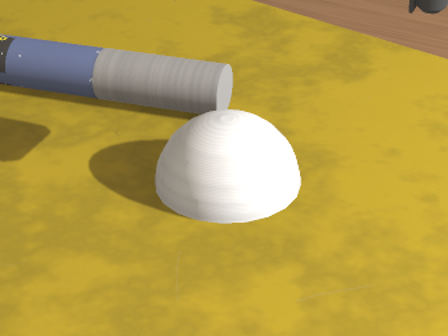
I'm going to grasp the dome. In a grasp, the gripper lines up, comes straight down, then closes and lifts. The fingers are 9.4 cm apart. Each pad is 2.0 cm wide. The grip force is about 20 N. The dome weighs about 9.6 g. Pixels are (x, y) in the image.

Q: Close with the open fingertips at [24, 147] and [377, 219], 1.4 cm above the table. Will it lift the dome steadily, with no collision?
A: No.
